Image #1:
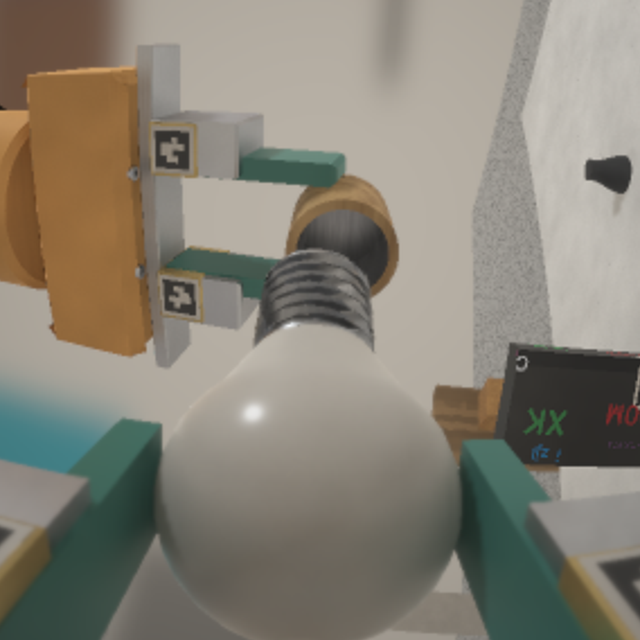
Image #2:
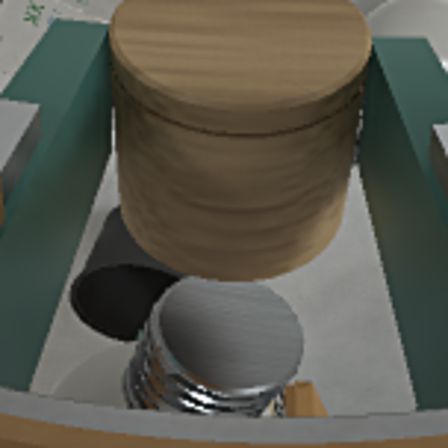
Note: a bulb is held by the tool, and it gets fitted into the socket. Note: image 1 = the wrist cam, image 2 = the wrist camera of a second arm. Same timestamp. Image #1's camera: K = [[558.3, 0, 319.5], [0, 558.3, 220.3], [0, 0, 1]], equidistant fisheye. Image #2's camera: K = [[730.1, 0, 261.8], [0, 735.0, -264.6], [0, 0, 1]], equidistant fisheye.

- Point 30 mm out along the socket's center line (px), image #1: (344, 301)
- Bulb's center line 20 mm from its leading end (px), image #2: (200, 378)
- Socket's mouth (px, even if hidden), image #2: (232, 196)
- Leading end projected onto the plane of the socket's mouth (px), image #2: (237, 230)
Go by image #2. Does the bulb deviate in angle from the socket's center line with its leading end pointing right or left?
Right
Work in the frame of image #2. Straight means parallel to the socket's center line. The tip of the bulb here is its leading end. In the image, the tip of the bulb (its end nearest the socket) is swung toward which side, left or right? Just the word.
right
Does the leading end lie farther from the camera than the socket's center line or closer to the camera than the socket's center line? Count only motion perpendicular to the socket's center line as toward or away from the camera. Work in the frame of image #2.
Closer
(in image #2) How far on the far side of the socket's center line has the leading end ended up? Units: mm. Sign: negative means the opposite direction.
-6.6
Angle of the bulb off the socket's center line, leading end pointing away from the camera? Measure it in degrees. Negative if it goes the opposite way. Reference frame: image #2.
-1
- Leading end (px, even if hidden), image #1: (316, 290)
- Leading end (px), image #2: (231, 328)
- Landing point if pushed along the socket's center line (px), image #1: (319, 250)
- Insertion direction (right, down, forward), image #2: [0.06, -0.98, -0.19]
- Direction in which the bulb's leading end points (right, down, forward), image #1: [0.02, -0.53, 0.85]
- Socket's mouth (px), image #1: (342, 254)
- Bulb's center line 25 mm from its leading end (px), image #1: (313, 367)
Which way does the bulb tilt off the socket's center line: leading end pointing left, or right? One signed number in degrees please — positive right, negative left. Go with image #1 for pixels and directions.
0
